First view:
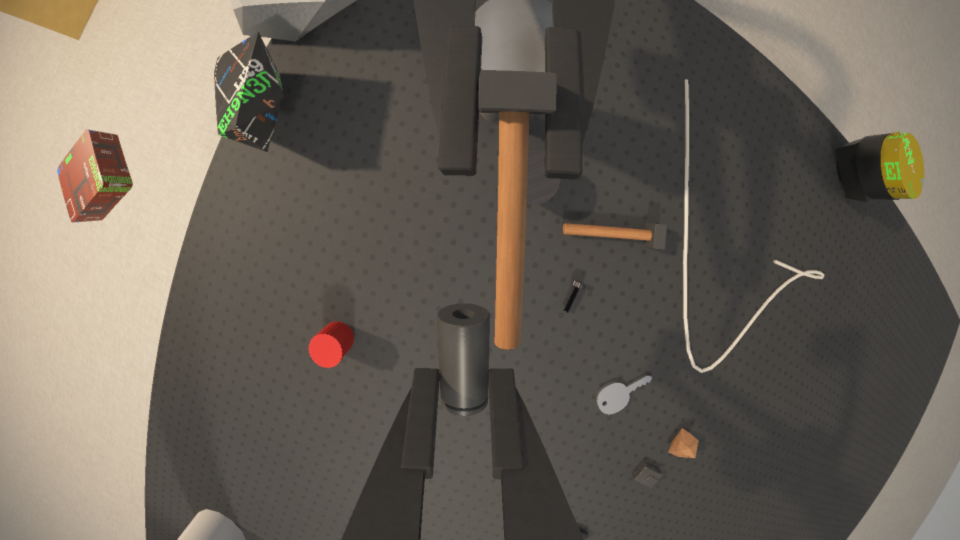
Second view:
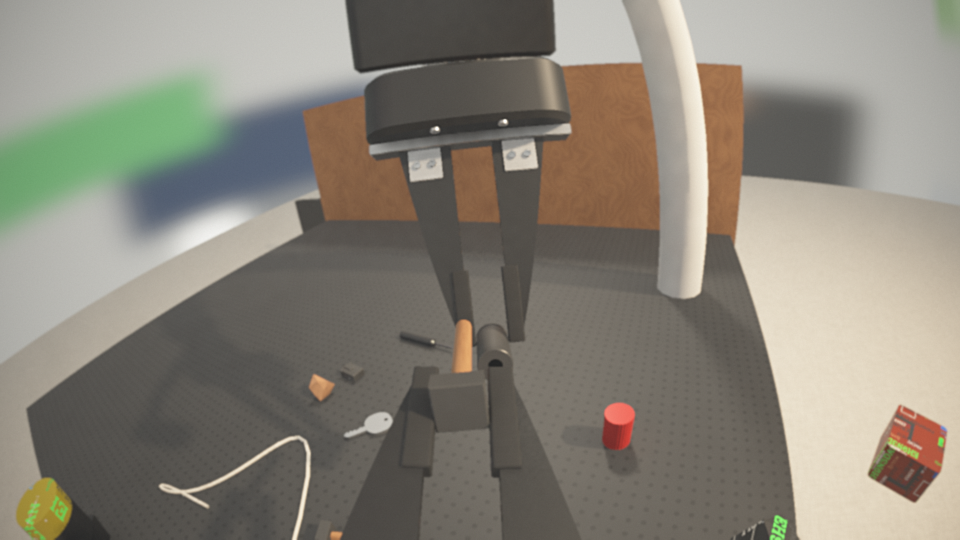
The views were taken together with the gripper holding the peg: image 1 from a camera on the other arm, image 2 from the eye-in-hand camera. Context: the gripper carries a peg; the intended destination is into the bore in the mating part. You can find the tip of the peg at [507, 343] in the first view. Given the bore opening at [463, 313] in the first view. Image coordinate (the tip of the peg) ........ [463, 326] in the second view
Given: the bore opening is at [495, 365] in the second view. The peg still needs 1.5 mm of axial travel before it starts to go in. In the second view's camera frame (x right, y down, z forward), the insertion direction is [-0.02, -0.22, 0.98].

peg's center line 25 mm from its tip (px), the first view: [510, 257]
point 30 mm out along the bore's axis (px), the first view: [462, 223]
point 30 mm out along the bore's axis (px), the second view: [499, 397]
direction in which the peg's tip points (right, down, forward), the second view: [-0.02, -0.22, 0.98]
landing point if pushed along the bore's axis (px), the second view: [463, 325]
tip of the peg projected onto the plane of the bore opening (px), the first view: [506, 348]
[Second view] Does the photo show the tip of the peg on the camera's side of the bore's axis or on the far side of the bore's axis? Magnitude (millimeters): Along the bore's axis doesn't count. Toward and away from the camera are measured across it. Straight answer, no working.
21 mm to the camera's side
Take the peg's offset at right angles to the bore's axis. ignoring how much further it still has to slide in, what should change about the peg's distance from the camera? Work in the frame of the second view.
make it farther
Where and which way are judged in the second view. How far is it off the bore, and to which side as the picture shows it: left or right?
14 mm to the left
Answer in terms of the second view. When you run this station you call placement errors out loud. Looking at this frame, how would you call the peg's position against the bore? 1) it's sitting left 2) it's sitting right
1
